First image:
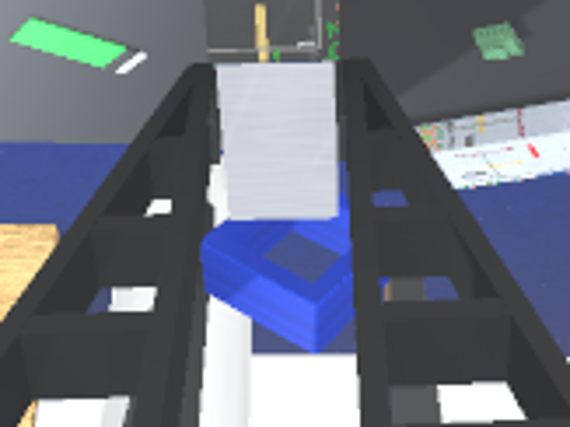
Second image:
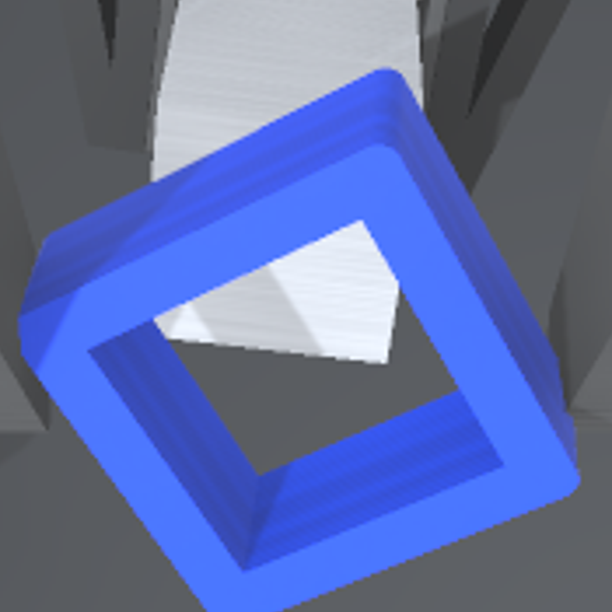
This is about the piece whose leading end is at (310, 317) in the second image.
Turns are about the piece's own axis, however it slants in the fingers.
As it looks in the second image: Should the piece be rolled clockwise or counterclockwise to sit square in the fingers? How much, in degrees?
Clockwise, 29 degrees
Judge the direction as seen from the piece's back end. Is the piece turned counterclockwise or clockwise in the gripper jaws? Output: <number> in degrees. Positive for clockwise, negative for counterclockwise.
-29
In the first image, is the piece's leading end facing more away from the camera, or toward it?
Toward
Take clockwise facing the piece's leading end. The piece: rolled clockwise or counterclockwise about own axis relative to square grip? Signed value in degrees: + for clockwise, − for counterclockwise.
29
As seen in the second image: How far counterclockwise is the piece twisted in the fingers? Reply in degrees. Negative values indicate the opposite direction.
29
